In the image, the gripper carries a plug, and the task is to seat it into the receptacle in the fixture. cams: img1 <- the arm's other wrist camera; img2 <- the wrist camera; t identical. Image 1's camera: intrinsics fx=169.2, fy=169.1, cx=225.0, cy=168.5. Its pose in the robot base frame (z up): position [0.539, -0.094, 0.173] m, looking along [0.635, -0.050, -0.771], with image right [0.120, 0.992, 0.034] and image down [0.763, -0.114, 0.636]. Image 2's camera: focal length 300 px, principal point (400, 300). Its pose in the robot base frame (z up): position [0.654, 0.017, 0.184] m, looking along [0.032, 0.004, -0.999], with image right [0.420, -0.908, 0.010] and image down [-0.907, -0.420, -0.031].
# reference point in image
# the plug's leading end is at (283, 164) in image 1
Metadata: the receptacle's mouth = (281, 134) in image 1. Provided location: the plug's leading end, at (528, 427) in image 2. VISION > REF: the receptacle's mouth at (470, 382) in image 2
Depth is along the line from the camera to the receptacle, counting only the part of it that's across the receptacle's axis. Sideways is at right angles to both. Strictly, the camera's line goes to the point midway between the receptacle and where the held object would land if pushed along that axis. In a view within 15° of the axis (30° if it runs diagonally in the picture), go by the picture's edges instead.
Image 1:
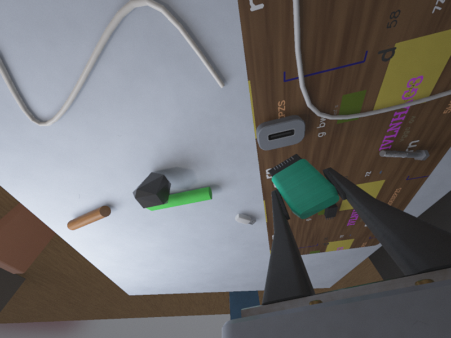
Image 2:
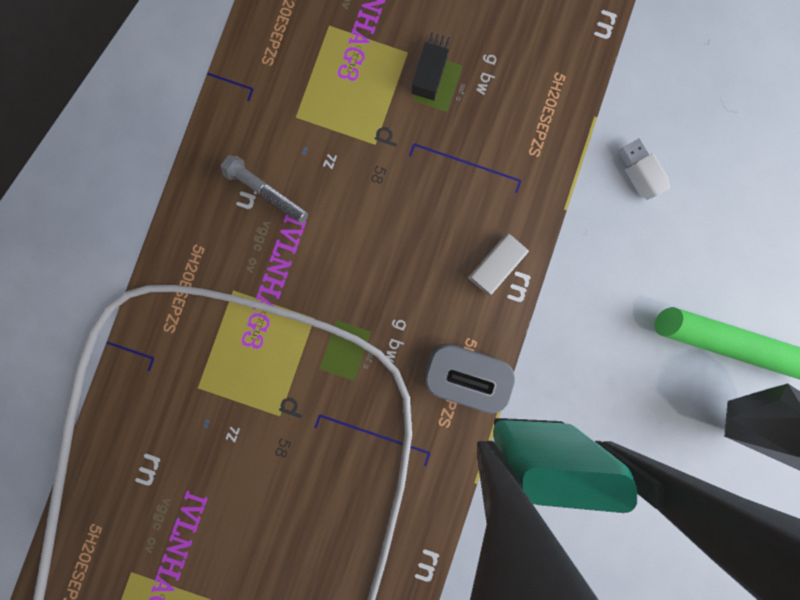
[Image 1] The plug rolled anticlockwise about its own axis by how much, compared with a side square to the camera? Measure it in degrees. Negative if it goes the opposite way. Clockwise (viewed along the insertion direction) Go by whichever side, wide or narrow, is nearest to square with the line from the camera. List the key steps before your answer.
Across its tip, its midline runs from (269, 172) to (297, 155)
Square to the camera, that would run from (270, 174) to (297, 154)
So it's rolled about 9° clockwise
Answer: -9
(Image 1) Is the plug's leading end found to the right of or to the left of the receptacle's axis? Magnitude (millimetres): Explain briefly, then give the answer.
Tip at (283, 164), receptacle at (281, 134)
Gap along the axis ≈ 50.7 mm
Pushed straight in, it lands at (269, 135)
Its miss has a component of 10.8 px to the left
Scale that way ≈ 0.98 px/mm
Offset = 10.8 / 0.98 = 11.0 mm
Answer: 11.0 mm left
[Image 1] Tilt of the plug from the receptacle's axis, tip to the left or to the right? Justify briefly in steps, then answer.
Tip at (283, 164)
30 mm back along its center line: (303, 188)
If it were straight, that would be at (295, 190)
The difference has a component of 7.5 px to the right
At about 1.49 px/mm, that's 7.5 / 1.49 = 5.0 mm
Its tail end leans asin(5.0 / 30) = 10° that way, so its tip points to the left
Answer: Left
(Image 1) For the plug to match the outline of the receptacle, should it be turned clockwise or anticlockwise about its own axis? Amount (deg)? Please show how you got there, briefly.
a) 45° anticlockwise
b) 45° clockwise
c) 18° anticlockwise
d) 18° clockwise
Across its tip, its midline runs from (269, 172) to (297, 155)
Matched to the receptacle, that would run from (268, 169) to (298, 159)
So it's rolled about 18° anticlockwise
Answer: d
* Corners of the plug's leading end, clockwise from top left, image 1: (267, 170), (296, 153), (298, 158), (270, 175)
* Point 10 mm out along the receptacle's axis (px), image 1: (284, 139)
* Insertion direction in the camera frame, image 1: [-0.03, -0.64, 0.77]
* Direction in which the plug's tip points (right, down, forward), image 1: [-0.21, -0.59, 0.78]
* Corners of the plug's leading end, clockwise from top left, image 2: (493, 417), (564, 420), (565, 438), (494, 434)
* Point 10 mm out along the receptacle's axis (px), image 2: (475, 386)
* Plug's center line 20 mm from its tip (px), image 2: (544, 447)
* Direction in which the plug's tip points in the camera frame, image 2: [0.16, 0.09, 0.98]
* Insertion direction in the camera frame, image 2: [-0.01, 0.03, 1.00]
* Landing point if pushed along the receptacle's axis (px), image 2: (490, 392)
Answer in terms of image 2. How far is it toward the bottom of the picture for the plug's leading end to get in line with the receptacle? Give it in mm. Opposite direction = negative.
-6.2
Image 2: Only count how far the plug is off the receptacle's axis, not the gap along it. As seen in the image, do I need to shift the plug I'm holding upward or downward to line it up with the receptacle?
upward
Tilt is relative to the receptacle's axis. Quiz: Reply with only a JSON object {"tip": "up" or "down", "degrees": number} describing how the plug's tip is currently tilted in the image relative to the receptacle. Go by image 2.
{"tip": "down", "degrees": 4}
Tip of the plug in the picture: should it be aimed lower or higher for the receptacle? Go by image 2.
higher
